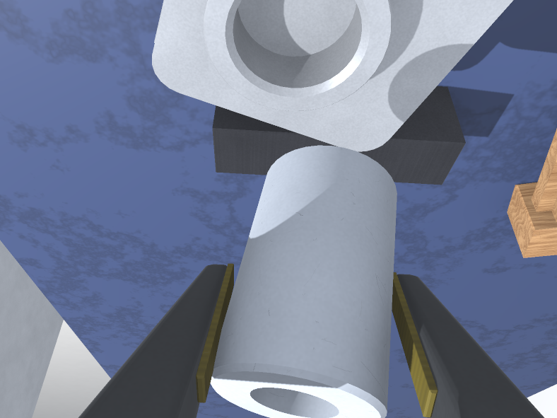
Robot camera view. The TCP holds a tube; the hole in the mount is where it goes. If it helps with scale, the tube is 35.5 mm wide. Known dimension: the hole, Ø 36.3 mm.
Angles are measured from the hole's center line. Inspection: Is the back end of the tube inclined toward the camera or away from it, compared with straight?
The back end is inclined 3° toward the camera.
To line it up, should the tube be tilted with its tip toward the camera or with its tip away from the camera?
Tilt it 3° with its tip toward the camera.
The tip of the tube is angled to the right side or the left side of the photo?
It is angled to the right side.
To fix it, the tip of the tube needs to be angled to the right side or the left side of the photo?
It needs to be angled to the left side.
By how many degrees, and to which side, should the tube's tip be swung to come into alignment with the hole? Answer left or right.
10 degrees, left
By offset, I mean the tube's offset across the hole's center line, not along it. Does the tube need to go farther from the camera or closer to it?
Closer to the camera, by 23.2 mm.
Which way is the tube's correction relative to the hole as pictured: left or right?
Left
